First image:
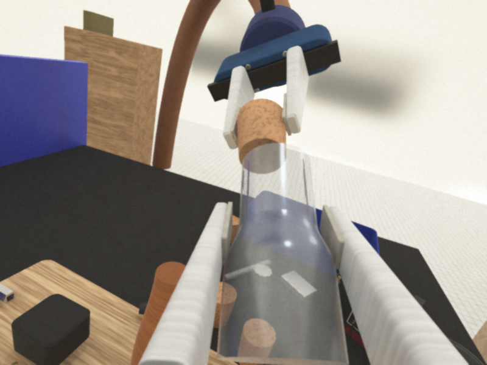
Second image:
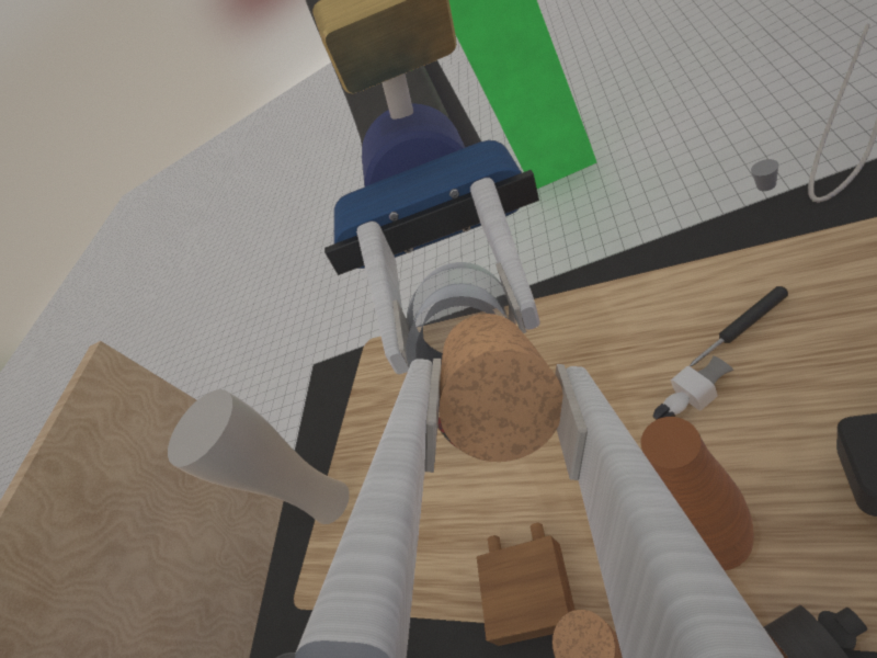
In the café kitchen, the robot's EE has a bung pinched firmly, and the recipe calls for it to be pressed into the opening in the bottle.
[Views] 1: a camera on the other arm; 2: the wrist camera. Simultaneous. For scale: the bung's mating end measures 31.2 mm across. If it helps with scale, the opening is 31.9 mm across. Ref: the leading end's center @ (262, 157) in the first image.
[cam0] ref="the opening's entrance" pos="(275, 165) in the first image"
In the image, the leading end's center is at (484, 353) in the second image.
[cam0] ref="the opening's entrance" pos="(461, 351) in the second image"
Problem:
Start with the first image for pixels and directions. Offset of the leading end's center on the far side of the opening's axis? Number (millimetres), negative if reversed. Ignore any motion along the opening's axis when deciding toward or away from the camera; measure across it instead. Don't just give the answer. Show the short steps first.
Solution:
The first image: leading end at (262, 157), opening at (275, 165)
The second image: leading end at (484, 353), opening at (461, 351)
Let g be the gap along the axis, d the offset away from the first image's camera, and s the offset to the right in the first image
s ≈ -7.7 mm
In the first image it looks 5.2 mm out along the axis: 0.79 g - 0.61 d - 0.02 s = 5.2
In the second image it looks 0.9 mm out along the axis: 0.23 g + 0.94 d + 0.25 s = 0.9
Solving: g = 7.3 mm, d = 1.2 mm
Final answer: 1.2

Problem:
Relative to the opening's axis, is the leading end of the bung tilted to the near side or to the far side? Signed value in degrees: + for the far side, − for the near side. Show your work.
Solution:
Leading end at (262, 157)
30 mm back along its center line: (261, 127)
If it were straight, that would be at (262, 121)
The difference has a component of 5.6 px to the far side
At about 1.11 px/mm, that's 5.6 / 1.11 = 5.0 mm
Its back end leans asin(5.0 / 30) = 10° that way, so its leading end points to the near side
Final answer: -10

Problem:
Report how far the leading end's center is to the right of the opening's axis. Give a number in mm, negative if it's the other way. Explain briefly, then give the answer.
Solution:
Leading end at (262, 157), opening at (275, 165)
Gap along the axis ≈ 7.3 mm
Pushed straight in, it lands at (262, 167)
Its miss has a component of 13.5 px left
Scale that way ≈ 1.75 px/mm
Offset = 13.5 / 1.75 = 7.7 mm
Final answer: -7.7
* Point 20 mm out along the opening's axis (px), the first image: (275, 139)
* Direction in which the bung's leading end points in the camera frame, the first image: [-0.03, 0.73, -0.68]
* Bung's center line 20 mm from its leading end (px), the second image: (492, 379)
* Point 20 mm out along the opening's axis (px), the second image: (461, 366)
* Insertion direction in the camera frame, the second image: [0.04, -0.20, 0.98]
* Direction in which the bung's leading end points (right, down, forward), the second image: [-0.03, -0.34, 0.94]
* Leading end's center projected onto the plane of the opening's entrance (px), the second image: (483, 349)
